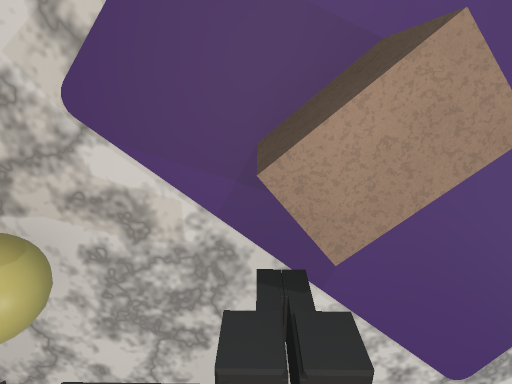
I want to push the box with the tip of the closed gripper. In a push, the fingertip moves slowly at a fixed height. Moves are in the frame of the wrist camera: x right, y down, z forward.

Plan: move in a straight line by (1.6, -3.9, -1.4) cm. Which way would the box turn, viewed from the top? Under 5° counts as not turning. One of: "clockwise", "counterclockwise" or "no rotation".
no rotation

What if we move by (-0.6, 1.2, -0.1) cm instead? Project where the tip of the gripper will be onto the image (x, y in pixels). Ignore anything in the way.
(267, 319)

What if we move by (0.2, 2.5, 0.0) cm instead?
(284, 347)

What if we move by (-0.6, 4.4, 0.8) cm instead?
(266, 378)

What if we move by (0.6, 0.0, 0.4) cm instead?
(292, 287)
